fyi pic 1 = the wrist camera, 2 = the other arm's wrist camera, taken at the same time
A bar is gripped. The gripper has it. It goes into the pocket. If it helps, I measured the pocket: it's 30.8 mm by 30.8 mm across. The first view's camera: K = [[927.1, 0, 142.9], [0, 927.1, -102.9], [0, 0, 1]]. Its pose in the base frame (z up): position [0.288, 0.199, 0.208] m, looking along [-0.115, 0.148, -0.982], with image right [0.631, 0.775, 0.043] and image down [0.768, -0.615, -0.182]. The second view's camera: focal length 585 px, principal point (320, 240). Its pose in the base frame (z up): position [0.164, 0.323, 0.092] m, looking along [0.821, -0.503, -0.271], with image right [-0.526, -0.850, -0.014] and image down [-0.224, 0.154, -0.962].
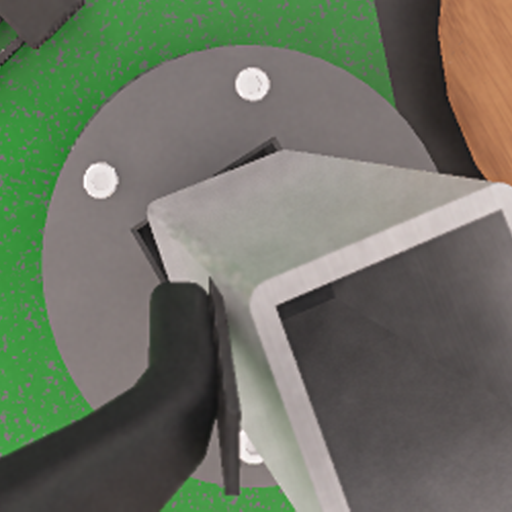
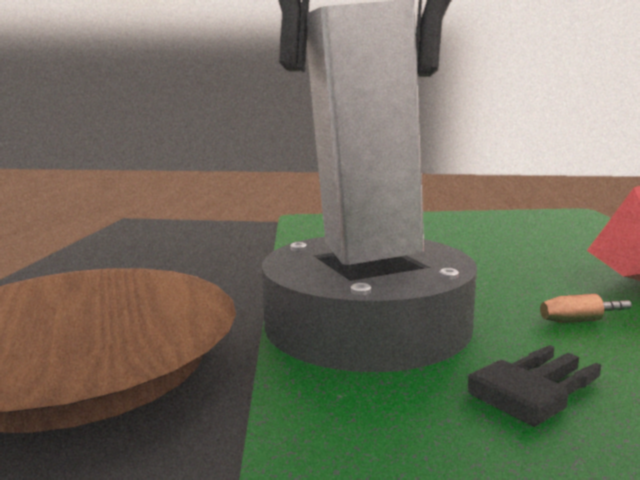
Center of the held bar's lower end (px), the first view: (247, 255)
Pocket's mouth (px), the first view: (249, 258)
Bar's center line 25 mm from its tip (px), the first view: (283, 279)
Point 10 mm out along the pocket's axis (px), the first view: (257, 269)
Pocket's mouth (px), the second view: (369, 261)
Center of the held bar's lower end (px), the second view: (372, 246)
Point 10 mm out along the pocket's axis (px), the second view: (369, 235)
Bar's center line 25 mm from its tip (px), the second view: (368, 179)
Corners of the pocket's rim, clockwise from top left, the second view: (315, 255), (384, 245), (427, 267), (351, 279)
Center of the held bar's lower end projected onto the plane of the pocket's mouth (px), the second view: (372, 262)
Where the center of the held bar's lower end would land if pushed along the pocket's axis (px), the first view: (242, 248)
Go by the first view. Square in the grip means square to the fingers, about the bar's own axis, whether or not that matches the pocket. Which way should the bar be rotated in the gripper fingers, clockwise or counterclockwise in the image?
Clockwise
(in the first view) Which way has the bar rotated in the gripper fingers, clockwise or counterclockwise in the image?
Counterclockwise
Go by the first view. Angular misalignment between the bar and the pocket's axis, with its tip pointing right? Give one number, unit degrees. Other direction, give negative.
-4
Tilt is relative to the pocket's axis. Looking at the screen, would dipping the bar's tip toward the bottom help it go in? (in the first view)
No
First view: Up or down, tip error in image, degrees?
Down 2°
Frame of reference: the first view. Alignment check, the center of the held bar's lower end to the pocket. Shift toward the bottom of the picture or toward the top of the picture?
Down
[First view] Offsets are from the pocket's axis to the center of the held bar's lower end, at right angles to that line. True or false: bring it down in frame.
True
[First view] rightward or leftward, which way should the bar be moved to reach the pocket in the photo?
rightward
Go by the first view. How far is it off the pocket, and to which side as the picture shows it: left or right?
1 mm to the left
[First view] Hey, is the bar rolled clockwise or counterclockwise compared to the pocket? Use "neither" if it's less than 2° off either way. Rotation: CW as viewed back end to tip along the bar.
Clockwise
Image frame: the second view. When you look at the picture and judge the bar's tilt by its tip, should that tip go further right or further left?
The tip should go further left.
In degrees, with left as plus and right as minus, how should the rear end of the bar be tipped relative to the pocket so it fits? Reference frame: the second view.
-4°
